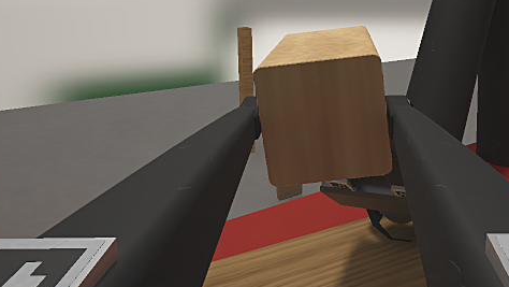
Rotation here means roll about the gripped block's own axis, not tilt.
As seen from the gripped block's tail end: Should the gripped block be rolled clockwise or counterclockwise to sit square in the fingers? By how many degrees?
6.6 deg clockwise

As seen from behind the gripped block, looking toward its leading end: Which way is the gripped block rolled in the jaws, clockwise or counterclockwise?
counterclockwise

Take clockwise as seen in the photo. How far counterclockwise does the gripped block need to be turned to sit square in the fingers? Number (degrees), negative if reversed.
-6.6
